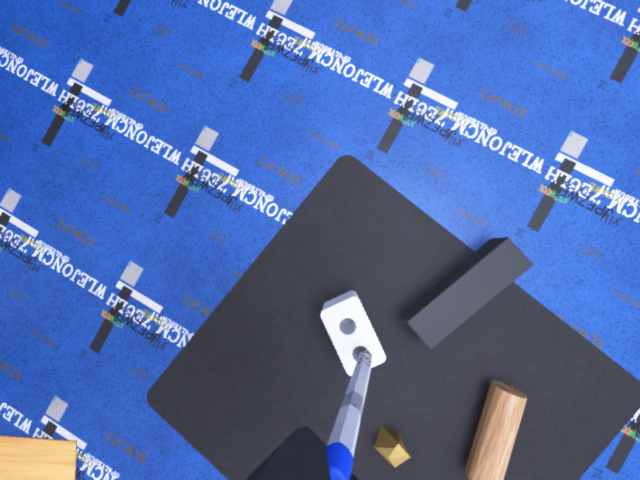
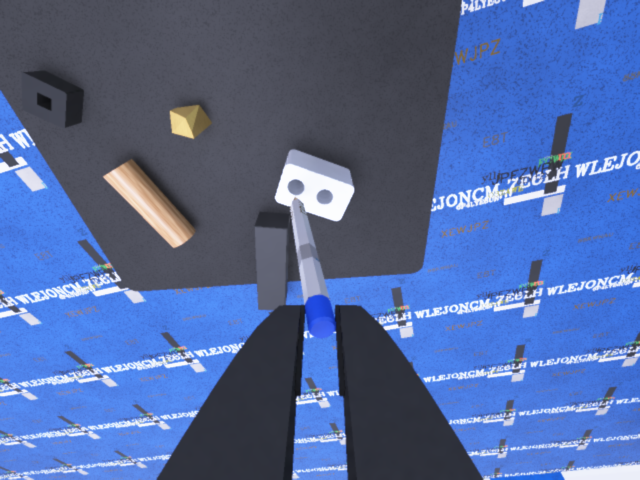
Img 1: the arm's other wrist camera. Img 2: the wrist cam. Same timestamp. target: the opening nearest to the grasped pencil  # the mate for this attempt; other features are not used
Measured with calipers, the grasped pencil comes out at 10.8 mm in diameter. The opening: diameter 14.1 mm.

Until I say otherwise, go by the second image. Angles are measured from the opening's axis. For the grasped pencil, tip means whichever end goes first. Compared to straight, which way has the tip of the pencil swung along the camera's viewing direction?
Away from the camera
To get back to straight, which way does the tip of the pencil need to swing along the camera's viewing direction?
Toward the camera
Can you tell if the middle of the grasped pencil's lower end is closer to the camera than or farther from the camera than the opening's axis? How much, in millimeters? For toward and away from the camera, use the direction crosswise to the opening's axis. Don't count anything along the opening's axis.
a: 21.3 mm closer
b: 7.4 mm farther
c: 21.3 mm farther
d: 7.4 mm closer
b
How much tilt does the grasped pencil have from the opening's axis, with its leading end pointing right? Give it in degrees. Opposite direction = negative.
-7
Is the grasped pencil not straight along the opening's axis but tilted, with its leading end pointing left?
yes
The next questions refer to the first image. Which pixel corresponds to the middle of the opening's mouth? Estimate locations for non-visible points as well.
(360, 354)
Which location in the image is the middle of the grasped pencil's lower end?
(368, 349)
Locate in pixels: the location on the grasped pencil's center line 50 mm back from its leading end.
(361, 373)
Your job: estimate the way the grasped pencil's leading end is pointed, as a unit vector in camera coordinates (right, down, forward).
[0.24, 0.07, 0.97]
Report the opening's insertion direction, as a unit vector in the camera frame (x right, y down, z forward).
[0.07, 0.04, 1.00]
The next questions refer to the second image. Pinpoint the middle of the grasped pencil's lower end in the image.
(295, 196)
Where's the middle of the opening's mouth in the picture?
(295, 187)
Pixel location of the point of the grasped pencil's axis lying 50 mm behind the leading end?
(300, 222)
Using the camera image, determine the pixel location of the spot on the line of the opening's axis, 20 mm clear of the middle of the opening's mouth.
(294, 198)
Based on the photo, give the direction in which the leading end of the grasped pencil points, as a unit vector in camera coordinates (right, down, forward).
[-0.15, -0.47, 0.87]
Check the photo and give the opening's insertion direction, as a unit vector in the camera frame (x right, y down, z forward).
[0.00, -0.56, 0.83]
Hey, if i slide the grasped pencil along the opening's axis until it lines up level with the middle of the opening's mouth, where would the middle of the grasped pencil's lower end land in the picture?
(295, 196)
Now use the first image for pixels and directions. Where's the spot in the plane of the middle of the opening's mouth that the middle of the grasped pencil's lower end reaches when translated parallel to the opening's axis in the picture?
(367, 348)
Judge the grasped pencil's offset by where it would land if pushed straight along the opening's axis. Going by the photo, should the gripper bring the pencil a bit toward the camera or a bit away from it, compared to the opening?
A bit away from the camera, 3.2 mm.
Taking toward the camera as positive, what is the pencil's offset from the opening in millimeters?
3.2 mm
